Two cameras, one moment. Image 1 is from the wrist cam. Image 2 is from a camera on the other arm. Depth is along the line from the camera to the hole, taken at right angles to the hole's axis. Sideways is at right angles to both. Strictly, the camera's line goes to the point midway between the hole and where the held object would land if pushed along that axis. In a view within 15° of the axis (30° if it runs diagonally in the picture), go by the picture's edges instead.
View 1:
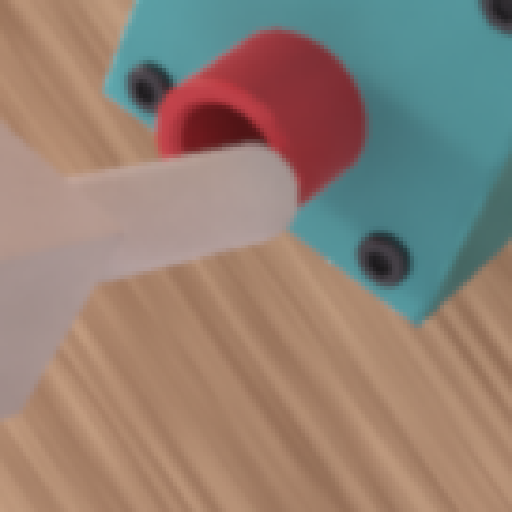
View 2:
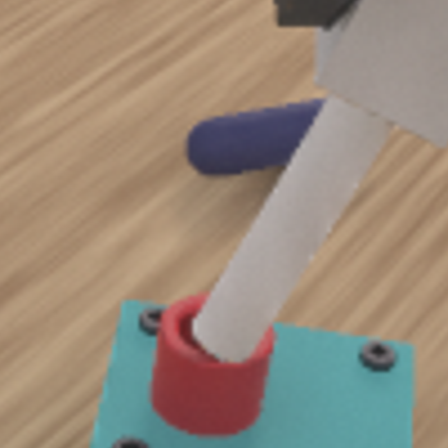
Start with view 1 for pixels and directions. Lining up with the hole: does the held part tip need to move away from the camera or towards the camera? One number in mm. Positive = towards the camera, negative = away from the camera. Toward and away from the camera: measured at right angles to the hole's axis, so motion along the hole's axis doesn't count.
-2.3

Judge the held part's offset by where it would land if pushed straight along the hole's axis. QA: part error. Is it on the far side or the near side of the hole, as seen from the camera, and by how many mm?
Near side, 2.3 mm

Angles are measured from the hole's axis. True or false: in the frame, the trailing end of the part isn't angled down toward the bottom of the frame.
True

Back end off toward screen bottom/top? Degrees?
Toward screen top, 12.2°

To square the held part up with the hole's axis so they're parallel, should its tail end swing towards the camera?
no

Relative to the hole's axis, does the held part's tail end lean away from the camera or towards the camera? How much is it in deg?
towards, 16.6°

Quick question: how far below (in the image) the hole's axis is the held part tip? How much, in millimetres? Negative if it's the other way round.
4.3

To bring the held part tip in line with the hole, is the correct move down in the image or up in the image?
up
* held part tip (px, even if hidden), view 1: (258, 192)
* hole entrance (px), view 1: (223, 158)
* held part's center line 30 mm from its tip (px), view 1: (75, 231)
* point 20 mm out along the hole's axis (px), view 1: (92, 254)
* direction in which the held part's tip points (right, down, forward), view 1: [0.62, 0.01, 0.79]
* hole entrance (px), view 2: (217, 327)
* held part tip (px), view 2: (219, 342)
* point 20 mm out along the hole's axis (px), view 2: (237, 202)
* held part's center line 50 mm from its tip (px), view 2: (412, 25)
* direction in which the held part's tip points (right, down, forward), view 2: [-0.33, 0.76, 0.56]
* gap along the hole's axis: 1.4 mm
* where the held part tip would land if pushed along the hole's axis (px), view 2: (218, 351)
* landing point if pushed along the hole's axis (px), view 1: (266, 185)

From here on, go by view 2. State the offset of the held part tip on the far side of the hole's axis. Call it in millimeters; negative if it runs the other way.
-4.8

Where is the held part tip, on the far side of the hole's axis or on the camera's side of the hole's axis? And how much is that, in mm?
camera's side, 4.8 mm
